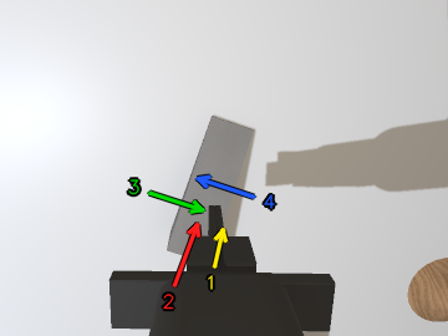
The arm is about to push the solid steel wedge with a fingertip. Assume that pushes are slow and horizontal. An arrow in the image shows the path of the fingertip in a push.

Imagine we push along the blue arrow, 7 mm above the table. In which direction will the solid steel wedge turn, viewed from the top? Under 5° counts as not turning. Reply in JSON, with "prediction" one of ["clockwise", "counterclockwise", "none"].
{"prediction": "counterclockwise"}
